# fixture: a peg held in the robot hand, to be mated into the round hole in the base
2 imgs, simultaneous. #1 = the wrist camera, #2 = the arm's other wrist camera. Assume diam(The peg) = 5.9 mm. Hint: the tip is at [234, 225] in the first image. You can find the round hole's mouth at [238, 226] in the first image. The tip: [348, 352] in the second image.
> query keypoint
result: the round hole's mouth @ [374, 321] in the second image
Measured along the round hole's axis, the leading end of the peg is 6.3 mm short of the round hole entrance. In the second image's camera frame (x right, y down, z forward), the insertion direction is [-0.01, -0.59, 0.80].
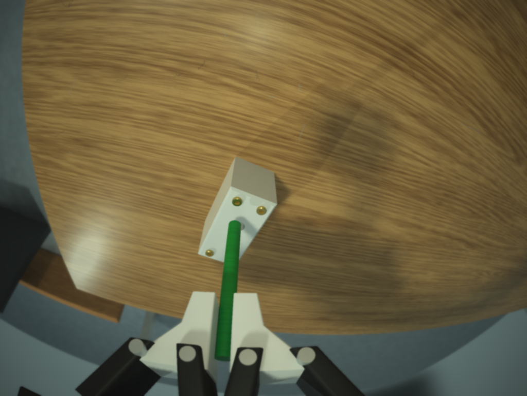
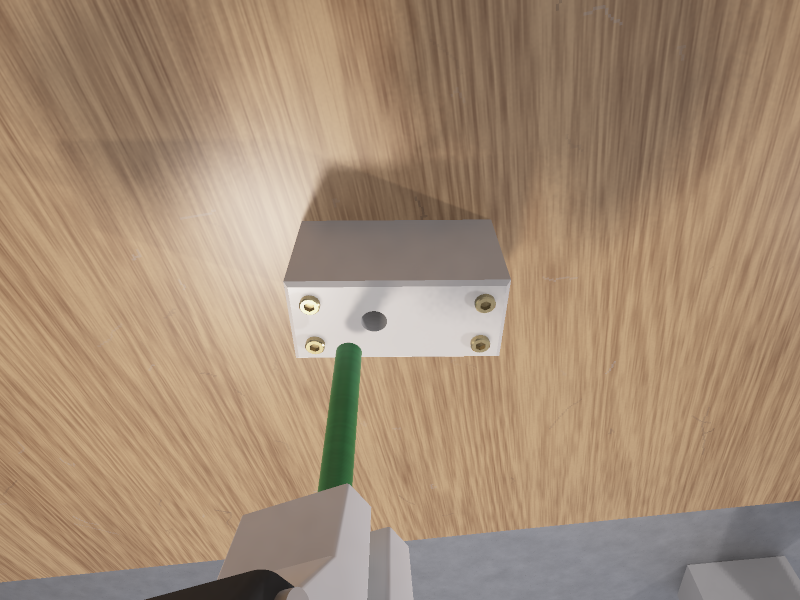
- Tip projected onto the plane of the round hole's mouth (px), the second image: [350, 334]
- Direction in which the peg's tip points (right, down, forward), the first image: [-0.01, -0.59, 0.80]
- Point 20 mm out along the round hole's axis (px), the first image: [236, 257]
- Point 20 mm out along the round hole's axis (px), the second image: [371, 384]
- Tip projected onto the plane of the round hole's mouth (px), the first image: [235, 216]

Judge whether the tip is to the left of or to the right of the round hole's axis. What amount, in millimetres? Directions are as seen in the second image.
Left, 5.2 mm

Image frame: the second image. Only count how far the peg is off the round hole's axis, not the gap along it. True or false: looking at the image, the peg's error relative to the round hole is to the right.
False
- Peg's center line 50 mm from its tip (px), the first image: [226, 327]

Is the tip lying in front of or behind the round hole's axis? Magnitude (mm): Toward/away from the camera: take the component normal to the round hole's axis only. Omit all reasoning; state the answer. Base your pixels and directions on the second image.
Behind, 4.5 mm

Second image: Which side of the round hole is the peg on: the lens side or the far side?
the far side
